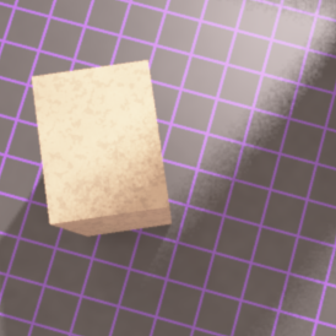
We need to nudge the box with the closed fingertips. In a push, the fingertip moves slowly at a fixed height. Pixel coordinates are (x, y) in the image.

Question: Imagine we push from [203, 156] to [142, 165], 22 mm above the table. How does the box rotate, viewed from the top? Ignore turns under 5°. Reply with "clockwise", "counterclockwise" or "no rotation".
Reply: no rotation

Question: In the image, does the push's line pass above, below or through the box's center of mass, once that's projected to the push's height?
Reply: Through it

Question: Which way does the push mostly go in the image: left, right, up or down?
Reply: left
